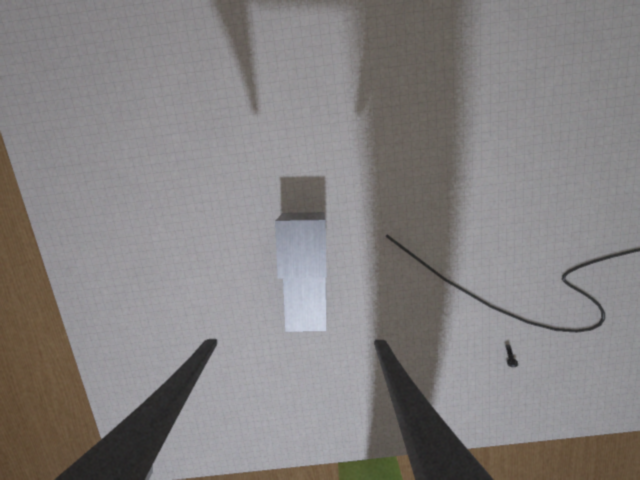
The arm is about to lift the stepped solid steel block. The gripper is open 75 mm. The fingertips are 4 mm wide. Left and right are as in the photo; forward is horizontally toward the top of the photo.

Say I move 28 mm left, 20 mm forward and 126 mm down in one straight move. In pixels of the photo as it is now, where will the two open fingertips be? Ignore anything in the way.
(229, 242) and (316, 243)

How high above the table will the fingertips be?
61 mm

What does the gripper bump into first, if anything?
Nothing
